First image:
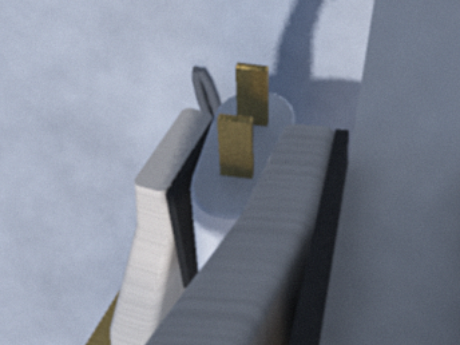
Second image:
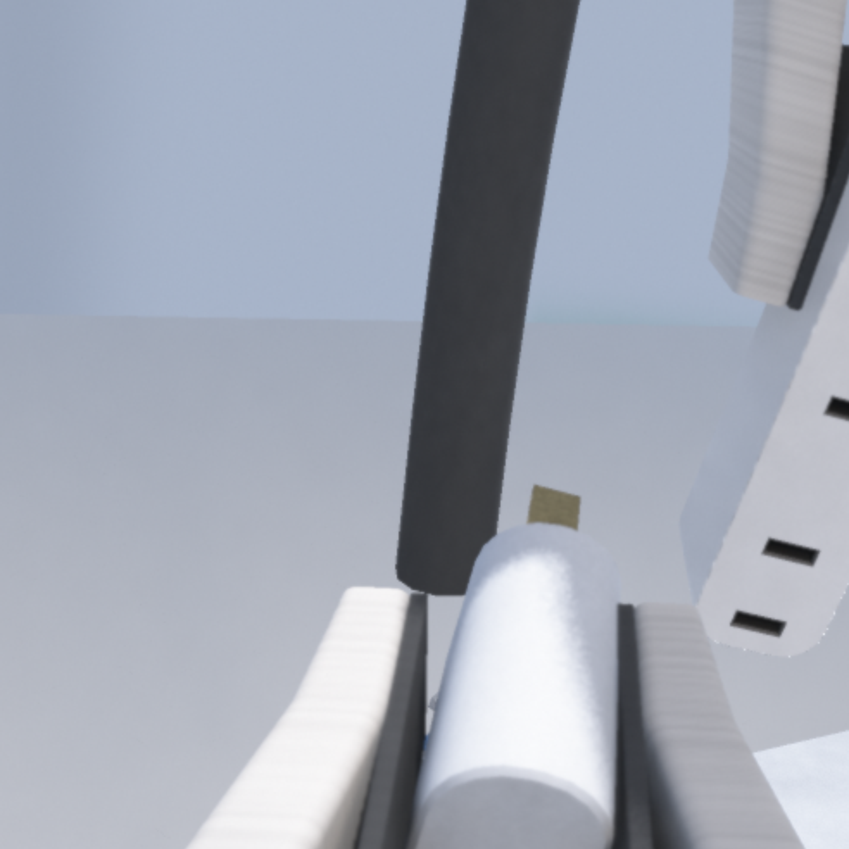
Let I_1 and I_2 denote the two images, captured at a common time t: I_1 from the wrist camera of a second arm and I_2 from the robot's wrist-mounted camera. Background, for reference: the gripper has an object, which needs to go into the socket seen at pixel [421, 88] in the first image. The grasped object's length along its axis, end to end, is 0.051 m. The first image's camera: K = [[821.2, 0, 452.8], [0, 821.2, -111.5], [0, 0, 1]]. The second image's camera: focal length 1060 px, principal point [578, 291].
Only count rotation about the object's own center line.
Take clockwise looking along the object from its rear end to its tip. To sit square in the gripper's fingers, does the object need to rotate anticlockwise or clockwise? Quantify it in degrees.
12 degrees anticlockwise
